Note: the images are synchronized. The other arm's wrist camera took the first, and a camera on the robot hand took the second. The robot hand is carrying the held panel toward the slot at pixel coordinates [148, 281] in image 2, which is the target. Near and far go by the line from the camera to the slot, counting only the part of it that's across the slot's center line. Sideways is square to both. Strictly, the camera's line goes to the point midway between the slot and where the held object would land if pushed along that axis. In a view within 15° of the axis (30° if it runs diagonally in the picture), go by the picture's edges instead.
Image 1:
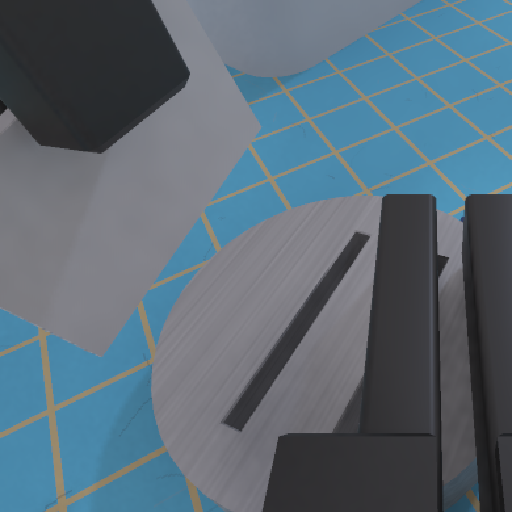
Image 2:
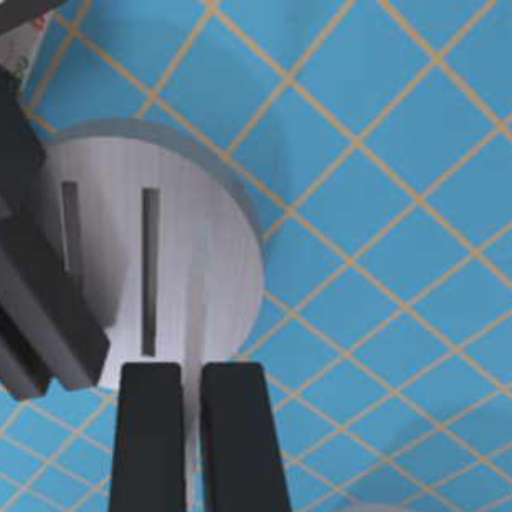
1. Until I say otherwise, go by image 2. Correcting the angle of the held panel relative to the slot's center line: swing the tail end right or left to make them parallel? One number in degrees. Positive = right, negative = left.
0

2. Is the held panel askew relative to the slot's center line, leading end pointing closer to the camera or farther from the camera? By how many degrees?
11° farther

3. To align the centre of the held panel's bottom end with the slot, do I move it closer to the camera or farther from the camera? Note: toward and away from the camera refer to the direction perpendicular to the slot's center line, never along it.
Farther

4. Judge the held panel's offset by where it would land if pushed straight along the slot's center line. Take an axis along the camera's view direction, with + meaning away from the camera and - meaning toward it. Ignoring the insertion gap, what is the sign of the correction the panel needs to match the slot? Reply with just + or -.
+

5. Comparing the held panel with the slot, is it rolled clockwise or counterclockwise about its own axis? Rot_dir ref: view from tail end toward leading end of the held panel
Counterclockwise

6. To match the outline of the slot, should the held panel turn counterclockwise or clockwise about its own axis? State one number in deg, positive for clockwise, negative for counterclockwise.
2

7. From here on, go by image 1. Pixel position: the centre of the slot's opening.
[306, 316]

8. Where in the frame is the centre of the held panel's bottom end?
[186, 226]

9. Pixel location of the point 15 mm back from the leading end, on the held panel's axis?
[146, 186]

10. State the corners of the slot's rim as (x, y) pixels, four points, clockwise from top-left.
[355, 230], [370, 235], [240, 430], [222, 422]

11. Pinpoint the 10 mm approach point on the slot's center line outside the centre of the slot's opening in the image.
[297, 294]

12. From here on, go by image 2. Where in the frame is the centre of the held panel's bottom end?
[199, 330]

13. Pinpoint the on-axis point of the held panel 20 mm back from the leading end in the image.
[195, 361]

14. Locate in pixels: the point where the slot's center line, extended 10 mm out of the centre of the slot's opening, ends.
[144, 297]

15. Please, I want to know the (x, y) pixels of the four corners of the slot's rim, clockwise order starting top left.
[141, 188], [158, 189], [154, 357], [141, 356]

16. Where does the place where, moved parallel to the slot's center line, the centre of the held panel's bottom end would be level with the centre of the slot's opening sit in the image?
[208, 272]

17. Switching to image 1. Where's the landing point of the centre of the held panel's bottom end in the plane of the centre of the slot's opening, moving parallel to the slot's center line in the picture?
[233, 309]
